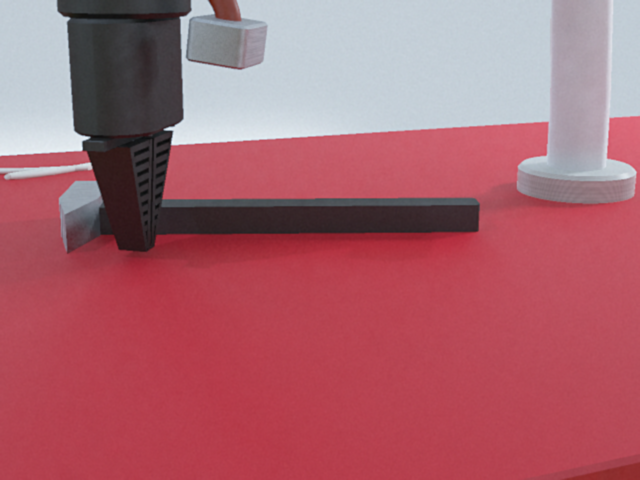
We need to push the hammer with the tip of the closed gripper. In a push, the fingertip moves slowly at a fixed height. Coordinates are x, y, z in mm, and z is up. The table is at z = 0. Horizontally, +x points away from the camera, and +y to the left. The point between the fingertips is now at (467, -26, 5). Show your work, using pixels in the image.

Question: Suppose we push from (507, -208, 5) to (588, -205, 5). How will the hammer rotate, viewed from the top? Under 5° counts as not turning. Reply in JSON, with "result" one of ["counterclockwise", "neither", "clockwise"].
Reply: Center of mass: (114, 212)
Path: (431, 231) to (414, 202)
Looking along the push, its line passes 207 mm right of the center of mass.
Pushing on the right turns it counterclockwise.
Answer: {"result": "counterclockwise"}
